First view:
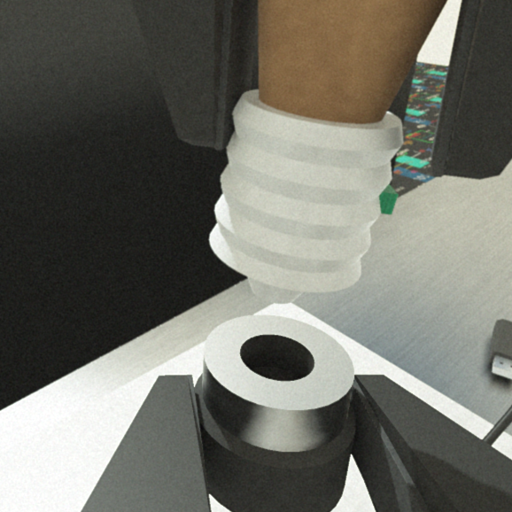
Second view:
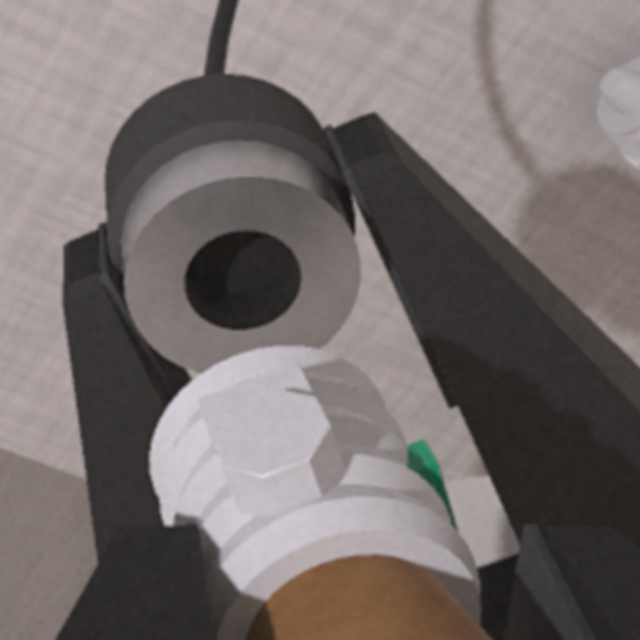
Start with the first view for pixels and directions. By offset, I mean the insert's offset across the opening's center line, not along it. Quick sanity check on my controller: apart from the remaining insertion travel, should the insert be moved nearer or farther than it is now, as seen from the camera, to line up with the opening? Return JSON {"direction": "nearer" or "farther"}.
{"direction": "farther"}
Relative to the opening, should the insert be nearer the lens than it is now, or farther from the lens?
Farther
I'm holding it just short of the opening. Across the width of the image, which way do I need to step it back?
To the right.
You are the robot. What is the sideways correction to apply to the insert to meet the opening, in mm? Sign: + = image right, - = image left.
+1.5 mm
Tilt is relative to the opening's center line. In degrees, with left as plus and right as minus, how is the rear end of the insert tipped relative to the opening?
-7°
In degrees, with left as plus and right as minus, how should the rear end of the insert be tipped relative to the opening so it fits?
+7°
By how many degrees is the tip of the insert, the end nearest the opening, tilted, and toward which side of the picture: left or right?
7° to the left
